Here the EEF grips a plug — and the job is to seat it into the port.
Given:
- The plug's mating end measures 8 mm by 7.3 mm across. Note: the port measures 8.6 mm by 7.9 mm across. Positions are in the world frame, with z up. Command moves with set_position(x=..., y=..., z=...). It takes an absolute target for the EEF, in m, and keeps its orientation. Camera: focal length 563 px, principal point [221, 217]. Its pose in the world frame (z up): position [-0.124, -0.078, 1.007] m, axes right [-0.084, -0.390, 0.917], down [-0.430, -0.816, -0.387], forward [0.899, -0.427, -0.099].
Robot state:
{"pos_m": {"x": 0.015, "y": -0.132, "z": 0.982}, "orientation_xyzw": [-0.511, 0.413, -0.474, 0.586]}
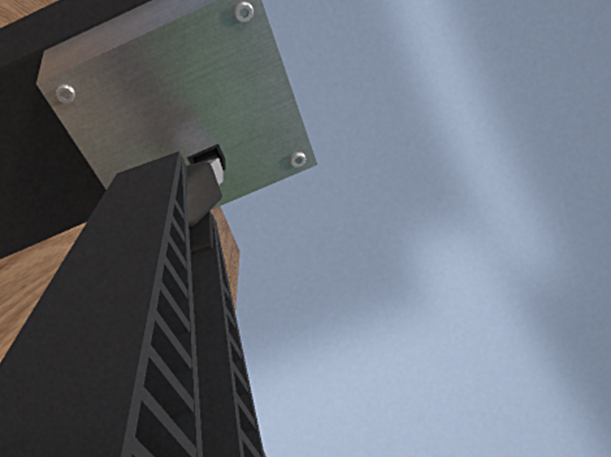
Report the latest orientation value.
[-0.511, 0.413, -0.474, 0.586]
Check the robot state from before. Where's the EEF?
{"x": 0.015, "y": -0.132, "z": 0.982}
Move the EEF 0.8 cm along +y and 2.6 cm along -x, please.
set_position(x=-0.011, y=-0.124, z=0.982)
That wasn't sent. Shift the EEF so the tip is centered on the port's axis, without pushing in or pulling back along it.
set_position(x=0.015, y=-0.132, z=0.982)
